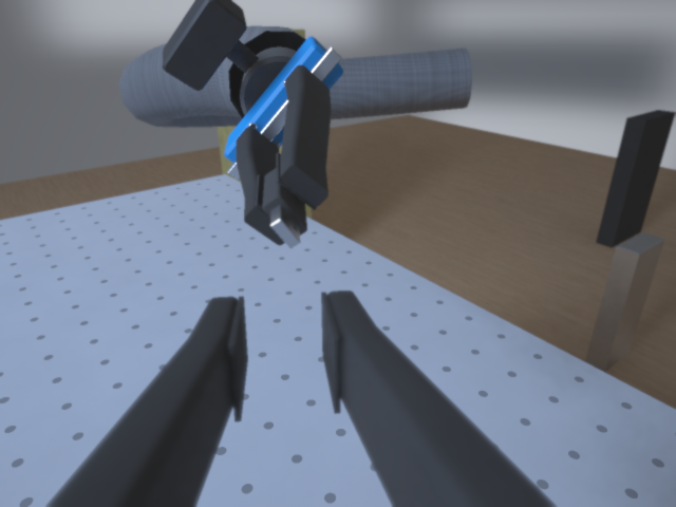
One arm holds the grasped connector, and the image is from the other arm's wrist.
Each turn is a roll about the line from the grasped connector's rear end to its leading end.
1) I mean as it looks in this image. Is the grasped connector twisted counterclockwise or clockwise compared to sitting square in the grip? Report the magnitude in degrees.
clockwise, 14°
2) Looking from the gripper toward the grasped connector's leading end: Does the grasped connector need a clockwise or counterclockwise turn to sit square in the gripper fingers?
clockwise
